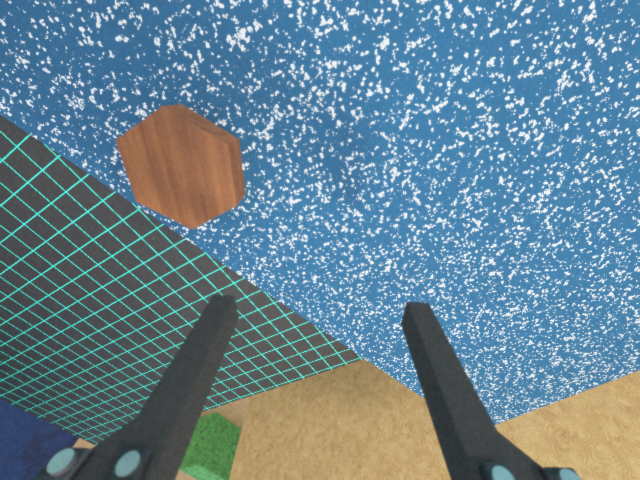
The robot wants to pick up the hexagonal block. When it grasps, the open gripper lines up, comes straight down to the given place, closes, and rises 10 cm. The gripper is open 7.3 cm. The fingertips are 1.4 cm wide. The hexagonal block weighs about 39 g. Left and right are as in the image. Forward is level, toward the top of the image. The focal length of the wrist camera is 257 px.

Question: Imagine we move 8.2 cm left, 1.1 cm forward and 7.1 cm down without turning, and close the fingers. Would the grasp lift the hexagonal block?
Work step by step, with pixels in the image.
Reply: Open fingertips: (143, 215) and (253, 219)
Their height above the table: 1.0 cm
Way in: clear.
The fingers overlap it by 1.0 cm from their tips.
They meet a corner or a slope.
That's too steep for friction to hold.
Answer: No

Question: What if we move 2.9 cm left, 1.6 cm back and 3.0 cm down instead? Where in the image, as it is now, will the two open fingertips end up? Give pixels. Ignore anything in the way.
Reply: (207, 289) and (334, 293)

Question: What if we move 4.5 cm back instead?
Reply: (250, 371) and (389, 376)
